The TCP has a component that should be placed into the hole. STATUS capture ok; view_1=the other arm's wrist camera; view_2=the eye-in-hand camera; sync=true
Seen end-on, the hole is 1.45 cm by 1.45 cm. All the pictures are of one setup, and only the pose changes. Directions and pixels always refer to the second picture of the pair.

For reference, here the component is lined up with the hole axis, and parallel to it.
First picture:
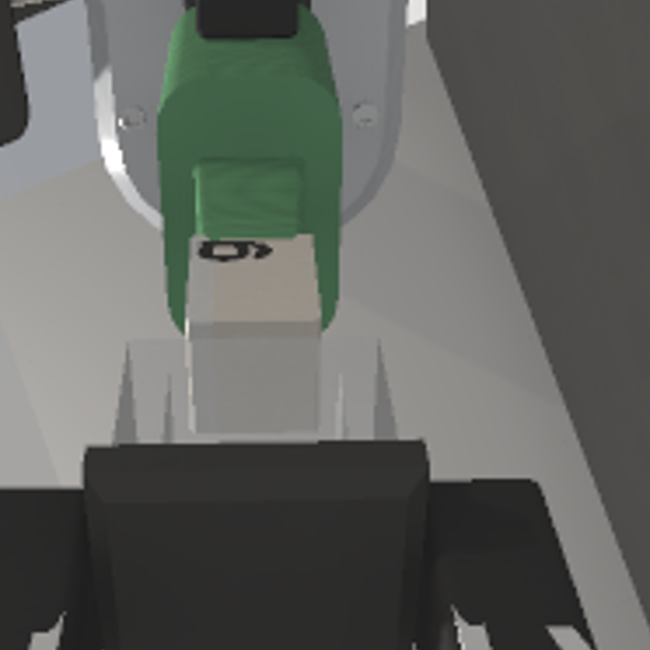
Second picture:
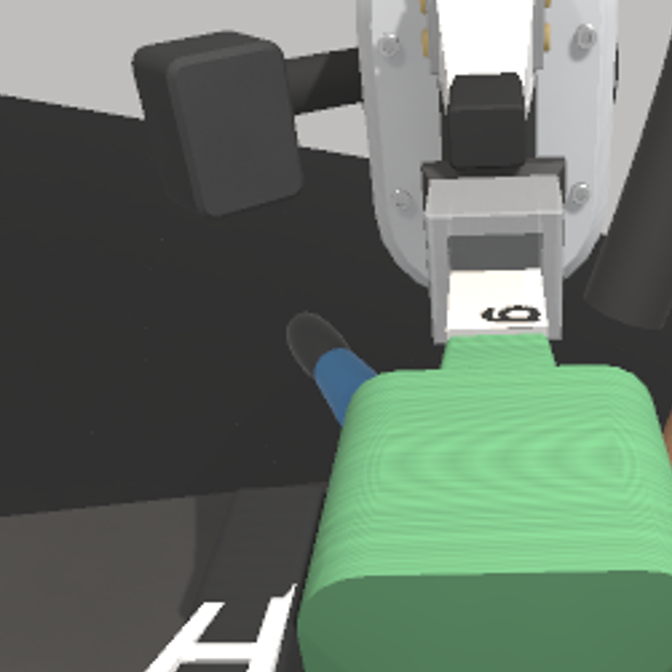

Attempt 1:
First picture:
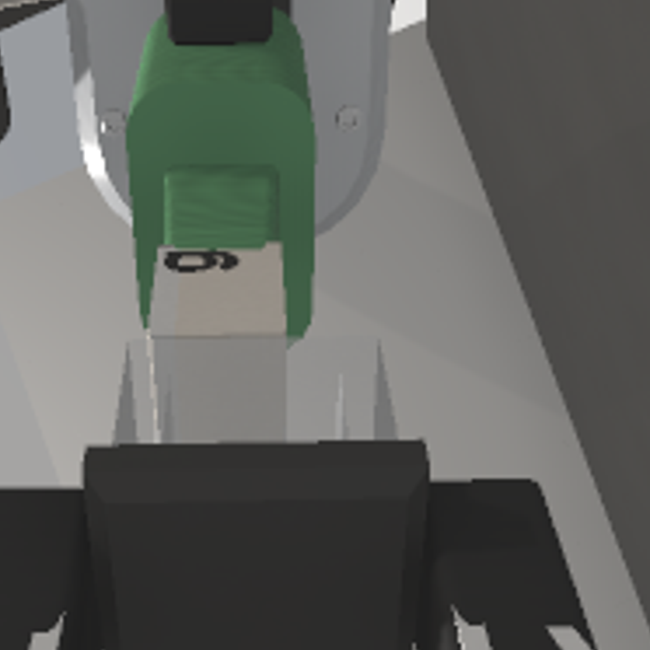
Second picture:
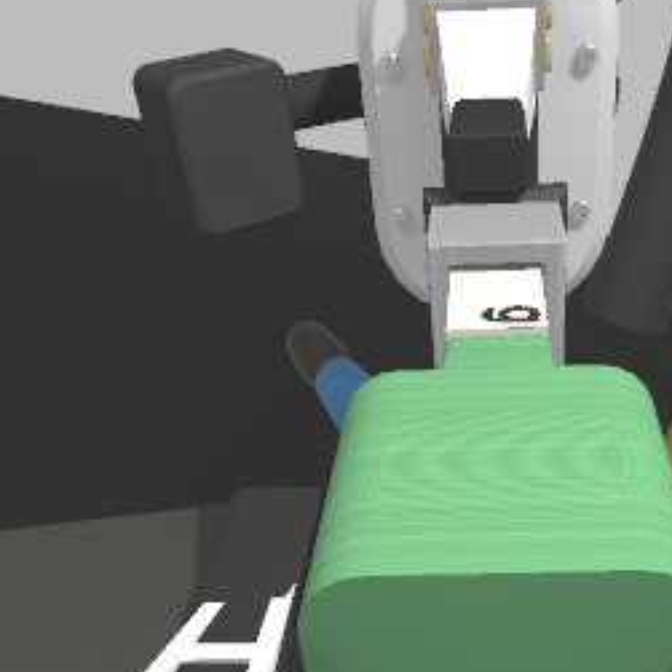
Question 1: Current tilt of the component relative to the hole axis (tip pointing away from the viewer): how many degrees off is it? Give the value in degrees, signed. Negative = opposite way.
0
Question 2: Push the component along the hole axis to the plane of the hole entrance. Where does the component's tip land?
[496, 288]

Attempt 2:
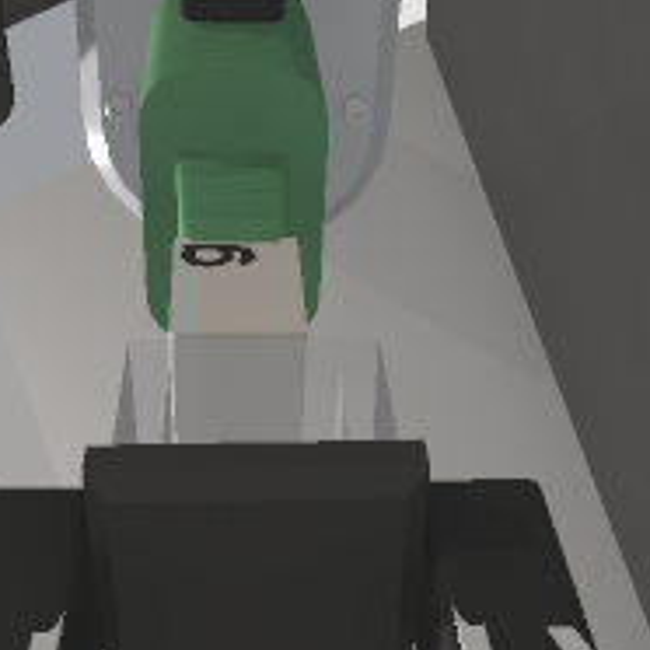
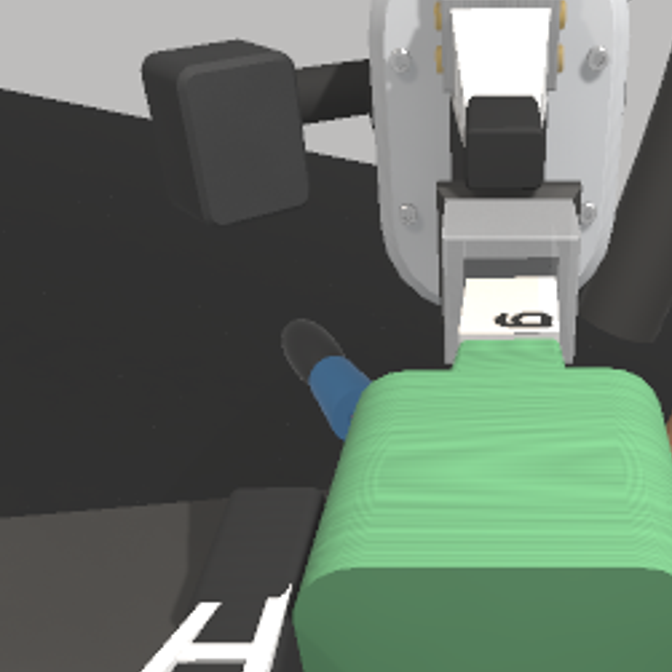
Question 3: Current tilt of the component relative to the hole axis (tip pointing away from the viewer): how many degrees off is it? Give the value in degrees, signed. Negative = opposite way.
1
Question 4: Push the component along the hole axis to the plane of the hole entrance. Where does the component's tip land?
[510, 293]

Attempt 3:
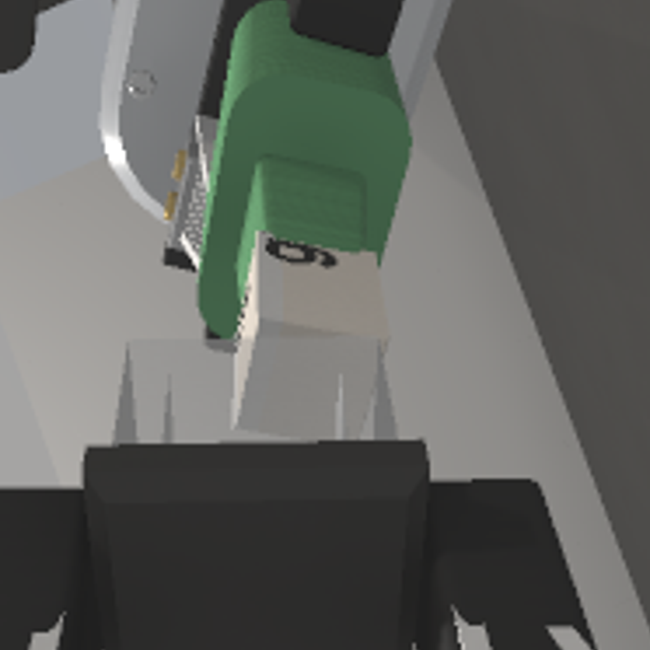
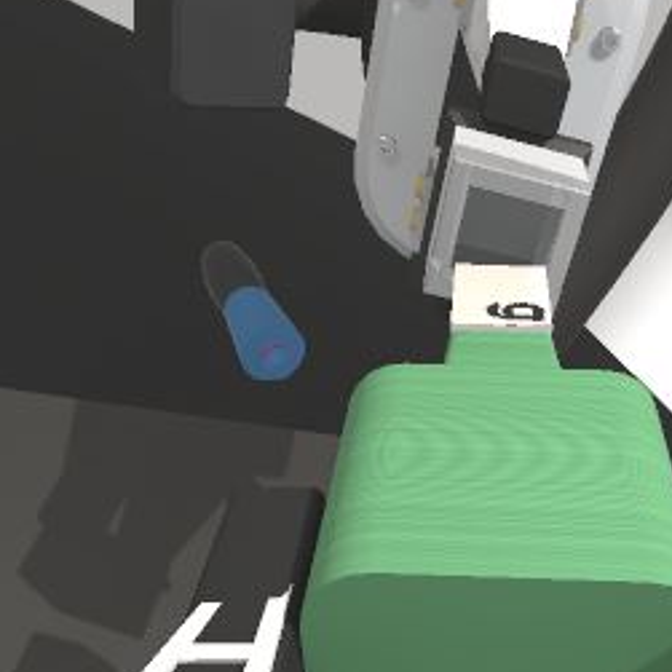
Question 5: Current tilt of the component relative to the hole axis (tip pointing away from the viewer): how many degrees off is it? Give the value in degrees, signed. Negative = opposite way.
-1
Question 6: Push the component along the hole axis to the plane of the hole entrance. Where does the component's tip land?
[497, 278]
